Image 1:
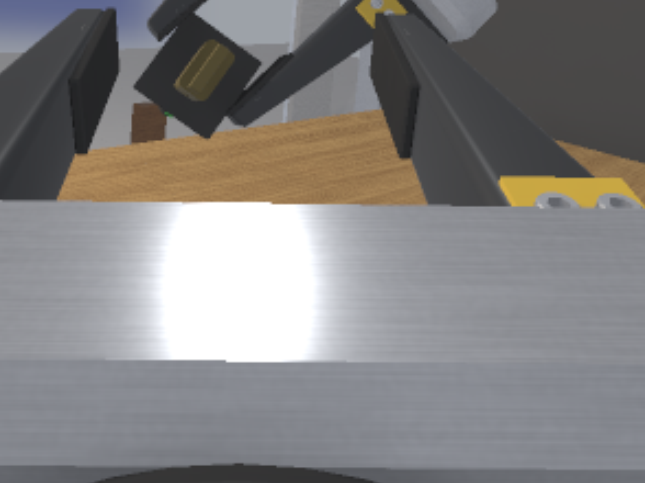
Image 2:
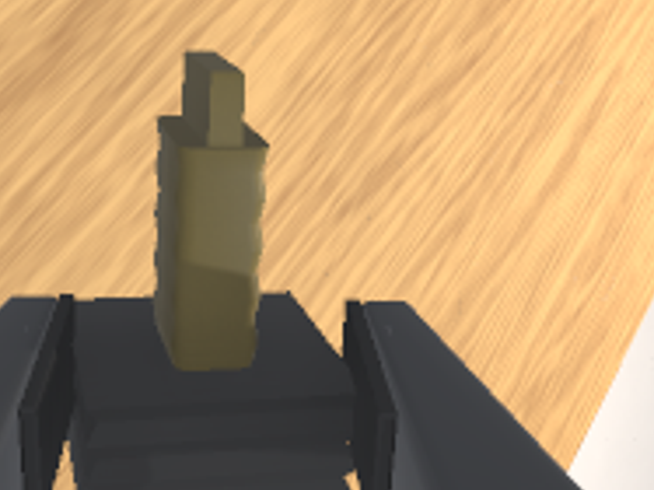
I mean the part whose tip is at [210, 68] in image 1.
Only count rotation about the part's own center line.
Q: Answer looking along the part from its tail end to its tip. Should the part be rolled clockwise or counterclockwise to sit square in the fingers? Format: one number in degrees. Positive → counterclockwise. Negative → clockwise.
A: 12
